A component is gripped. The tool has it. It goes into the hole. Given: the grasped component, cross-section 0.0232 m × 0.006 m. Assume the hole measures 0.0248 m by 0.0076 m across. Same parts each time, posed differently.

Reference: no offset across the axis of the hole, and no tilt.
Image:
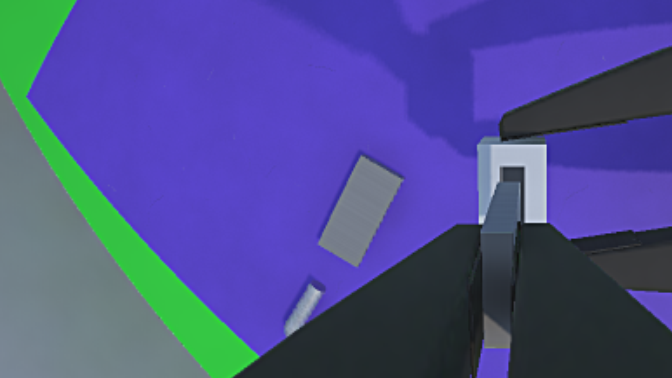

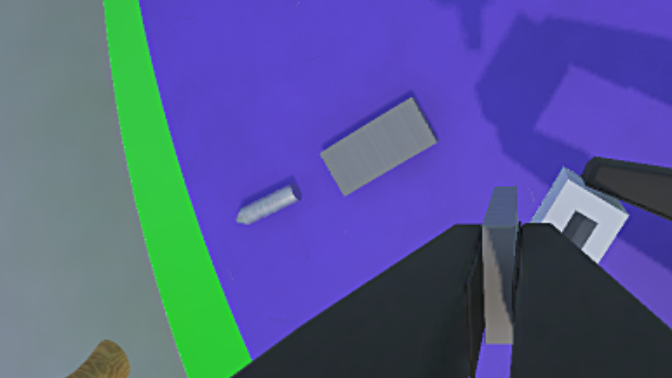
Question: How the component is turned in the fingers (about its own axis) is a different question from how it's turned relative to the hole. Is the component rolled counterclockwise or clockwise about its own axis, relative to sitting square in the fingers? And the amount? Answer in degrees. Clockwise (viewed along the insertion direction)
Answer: 0°
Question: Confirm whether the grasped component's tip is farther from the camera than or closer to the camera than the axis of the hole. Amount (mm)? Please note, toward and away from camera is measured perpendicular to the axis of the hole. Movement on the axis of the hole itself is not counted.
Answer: 10.1 mm closer

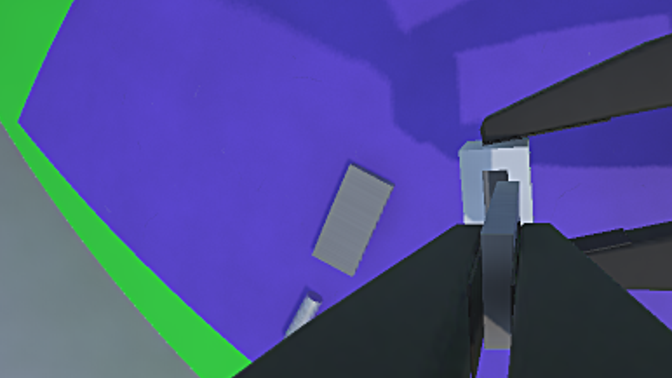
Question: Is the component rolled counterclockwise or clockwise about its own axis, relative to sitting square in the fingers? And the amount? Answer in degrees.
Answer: 0°
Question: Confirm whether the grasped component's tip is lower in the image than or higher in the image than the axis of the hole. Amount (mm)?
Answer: 1.1 mm higher

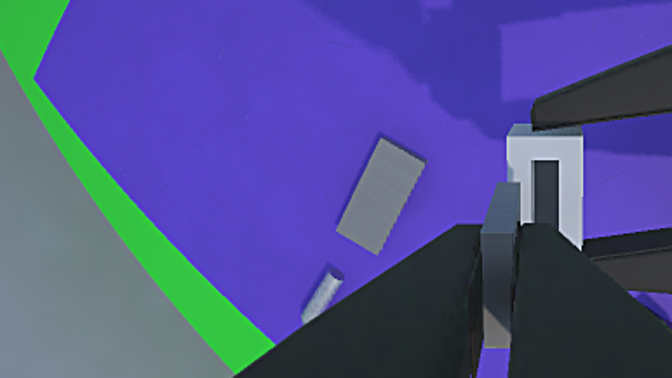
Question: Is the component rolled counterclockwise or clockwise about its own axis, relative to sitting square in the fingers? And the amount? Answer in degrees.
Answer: 0°
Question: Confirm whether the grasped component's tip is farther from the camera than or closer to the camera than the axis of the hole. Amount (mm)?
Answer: 5.7 mm farther

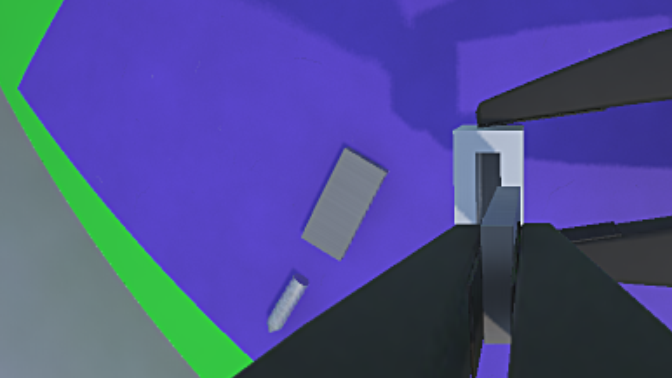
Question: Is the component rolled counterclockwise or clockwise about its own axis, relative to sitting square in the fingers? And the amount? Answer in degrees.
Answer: 0°
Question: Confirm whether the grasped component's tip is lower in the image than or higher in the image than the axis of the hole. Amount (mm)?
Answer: 6.0 mm lower
